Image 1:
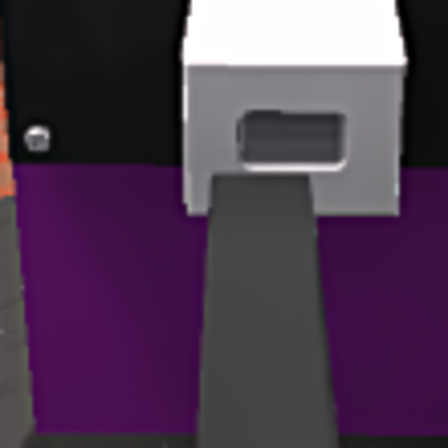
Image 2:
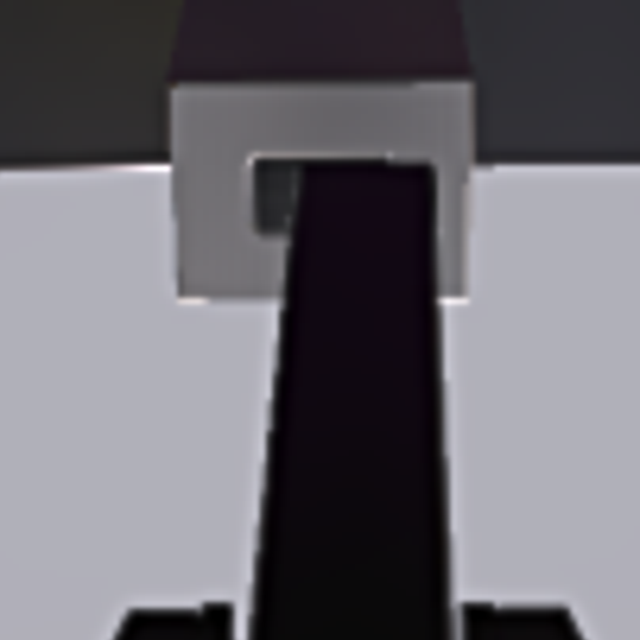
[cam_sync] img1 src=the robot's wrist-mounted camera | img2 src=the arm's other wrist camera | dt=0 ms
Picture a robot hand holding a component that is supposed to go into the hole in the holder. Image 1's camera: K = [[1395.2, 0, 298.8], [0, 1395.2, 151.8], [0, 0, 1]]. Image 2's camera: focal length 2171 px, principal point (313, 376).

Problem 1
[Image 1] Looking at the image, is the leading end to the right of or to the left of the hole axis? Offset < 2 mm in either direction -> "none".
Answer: left

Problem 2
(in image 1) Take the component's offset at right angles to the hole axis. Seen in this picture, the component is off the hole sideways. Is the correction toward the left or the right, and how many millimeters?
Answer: Toward the right, 4.1 mm

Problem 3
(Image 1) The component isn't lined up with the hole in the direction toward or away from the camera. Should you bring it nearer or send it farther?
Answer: Nearer

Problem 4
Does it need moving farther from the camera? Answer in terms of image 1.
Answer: No.

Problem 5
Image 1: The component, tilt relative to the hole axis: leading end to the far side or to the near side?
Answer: far side

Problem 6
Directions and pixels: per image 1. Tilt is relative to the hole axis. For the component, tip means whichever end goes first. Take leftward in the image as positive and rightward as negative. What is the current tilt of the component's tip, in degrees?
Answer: 2°

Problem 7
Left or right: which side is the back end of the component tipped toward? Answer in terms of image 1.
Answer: Right

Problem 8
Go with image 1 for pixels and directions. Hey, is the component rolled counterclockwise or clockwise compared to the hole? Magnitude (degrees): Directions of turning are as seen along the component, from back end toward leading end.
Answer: 0°
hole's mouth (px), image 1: (292, 141)
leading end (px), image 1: (260, 197)
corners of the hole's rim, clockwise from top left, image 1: (241, 114), (345, 115), (343, 167), (241, 166)
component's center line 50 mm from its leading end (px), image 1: (267, 428)
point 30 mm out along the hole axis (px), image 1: (294, 257)
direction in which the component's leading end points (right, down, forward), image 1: [-0.04, -0.40, 0.91]
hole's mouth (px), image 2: (321, 194)
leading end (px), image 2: (365, 195)
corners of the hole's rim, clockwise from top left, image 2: (248, 157), (393, 155), (393, 231), (250, 232)
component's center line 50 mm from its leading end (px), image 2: (356, 484)
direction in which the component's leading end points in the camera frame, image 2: [0.03, -0.48, 0.88]
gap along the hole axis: 9.2 mm
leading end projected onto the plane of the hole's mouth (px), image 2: (364, 159)
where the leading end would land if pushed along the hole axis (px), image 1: (261, 164)
